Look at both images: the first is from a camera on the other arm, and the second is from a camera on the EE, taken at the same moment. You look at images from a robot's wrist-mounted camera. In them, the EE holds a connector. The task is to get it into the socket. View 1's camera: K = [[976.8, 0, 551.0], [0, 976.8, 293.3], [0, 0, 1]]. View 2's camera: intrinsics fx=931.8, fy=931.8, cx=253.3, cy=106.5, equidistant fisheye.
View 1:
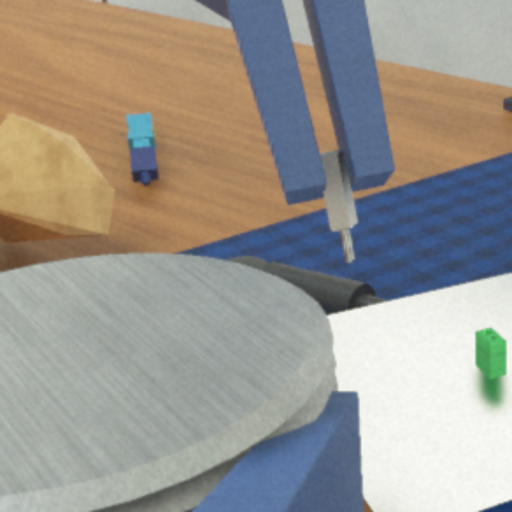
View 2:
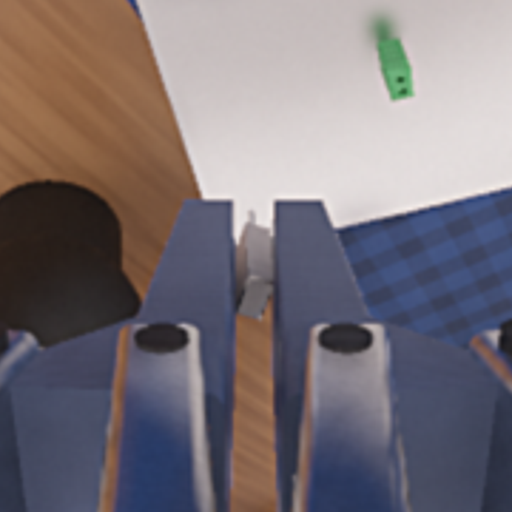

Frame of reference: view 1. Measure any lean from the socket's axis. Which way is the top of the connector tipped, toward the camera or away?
away
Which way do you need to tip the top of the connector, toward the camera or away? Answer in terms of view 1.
toward
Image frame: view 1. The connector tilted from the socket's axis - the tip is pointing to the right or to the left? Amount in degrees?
7° right
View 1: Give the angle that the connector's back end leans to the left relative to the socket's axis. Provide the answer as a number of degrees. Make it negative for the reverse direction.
7
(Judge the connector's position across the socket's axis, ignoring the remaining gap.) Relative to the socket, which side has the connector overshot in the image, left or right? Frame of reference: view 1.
Left
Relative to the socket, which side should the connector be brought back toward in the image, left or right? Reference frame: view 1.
Right
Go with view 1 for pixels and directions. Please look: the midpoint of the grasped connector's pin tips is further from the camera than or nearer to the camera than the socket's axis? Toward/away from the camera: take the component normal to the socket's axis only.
Nearer
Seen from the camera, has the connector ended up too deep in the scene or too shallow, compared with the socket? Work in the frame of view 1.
Too shallow
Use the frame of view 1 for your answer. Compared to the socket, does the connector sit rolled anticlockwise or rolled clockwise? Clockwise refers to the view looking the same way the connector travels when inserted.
Clockwise
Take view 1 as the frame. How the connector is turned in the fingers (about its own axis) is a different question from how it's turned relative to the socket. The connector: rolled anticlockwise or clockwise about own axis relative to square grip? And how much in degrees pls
Can't tell exactly from this view: probably between 28° clockwise and 8° anticlockwise. A closer look or another angle would help.
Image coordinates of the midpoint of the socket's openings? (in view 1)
(490, 334)
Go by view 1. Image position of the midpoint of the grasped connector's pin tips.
(350, 260)
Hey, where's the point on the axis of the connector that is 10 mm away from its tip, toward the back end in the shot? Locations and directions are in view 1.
(340, 205)
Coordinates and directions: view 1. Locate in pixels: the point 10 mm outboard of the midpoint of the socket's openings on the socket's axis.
(490, 290)
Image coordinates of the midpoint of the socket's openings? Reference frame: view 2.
(401, 85)
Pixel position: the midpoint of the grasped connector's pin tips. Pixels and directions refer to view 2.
(248, 219)
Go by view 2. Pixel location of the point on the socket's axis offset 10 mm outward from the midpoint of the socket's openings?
(417, 126)
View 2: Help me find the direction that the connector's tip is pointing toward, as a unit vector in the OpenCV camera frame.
[-0.04, -0.40, 0.91]
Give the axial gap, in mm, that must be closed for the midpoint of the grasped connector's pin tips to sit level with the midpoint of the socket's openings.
22 mm
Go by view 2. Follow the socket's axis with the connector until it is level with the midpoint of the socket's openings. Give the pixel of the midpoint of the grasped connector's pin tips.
(233, 119)
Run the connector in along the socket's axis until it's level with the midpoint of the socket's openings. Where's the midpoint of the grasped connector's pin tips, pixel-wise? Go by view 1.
(359, 366)
